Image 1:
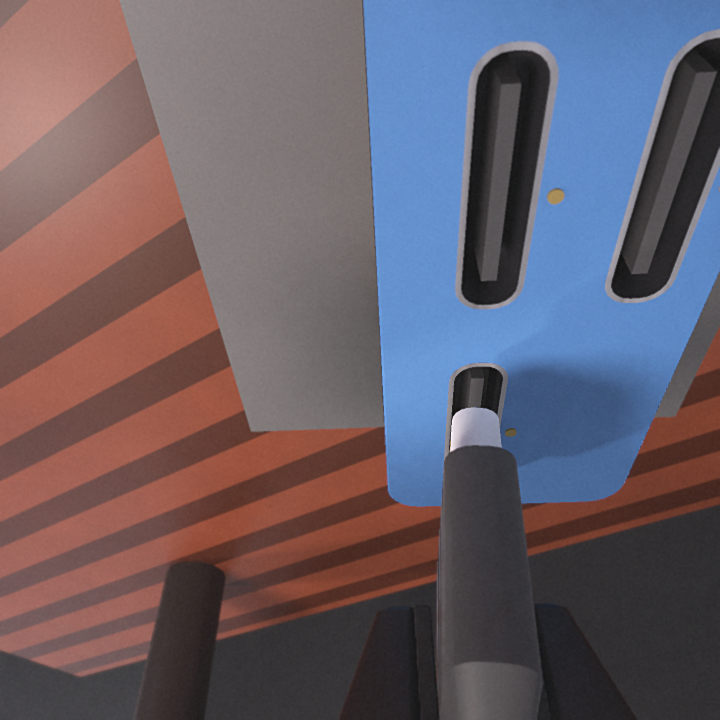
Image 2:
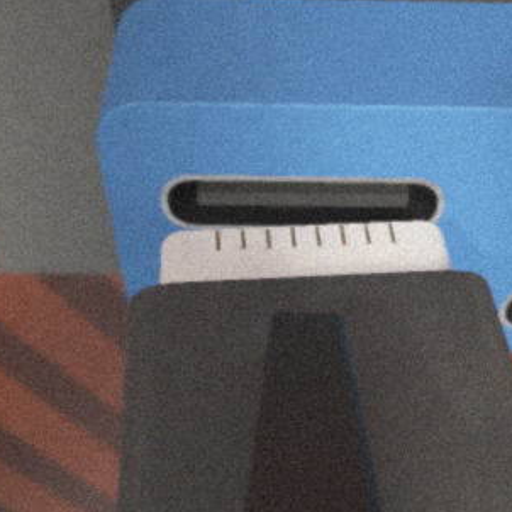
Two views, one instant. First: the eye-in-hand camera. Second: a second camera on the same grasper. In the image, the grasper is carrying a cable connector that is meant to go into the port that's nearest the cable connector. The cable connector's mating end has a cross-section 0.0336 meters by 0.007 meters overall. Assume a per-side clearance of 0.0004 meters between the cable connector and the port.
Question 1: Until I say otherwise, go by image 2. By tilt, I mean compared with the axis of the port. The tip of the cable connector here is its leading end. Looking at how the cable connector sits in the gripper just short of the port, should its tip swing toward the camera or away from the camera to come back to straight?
Its tip should swing 5° toward the camera.
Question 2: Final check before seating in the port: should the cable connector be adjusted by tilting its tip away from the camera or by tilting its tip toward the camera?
It should be adjusted by tilting its tip 5° toward the camera.
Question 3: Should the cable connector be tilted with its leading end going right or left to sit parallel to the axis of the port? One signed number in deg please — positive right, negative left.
5
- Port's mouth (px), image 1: (472, 432)
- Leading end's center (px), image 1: (469, 477)
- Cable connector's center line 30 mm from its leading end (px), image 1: (477, 661)
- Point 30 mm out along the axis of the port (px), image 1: (498, 600)
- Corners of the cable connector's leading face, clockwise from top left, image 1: (452, 406), (500, 407), (482, 534), (444, 532)
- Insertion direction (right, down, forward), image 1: [0.00, -0.72, 0.70]
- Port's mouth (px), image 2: (303, 204)
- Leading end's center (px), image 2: (303, 247)
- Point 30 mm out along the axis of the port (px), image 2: (305, 399)
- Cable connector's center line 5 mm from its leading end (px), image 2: (307, 275)
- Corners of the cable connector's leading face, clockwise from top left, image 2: (159, 230), (444, 219), (436, 263), (164, 275)
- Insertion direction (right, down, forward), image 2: [-0.02, -0.79, 0.62]
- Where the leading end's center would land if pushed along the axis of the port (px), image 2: (303, 194)
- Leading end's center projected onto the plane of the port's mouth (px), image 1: (463, 433)
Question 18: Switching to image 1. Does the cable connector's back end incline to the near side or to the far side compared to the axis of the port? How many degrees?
Near side, 5°
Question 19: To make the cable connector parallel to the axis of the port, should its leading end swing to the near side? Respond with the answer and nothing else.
Yes
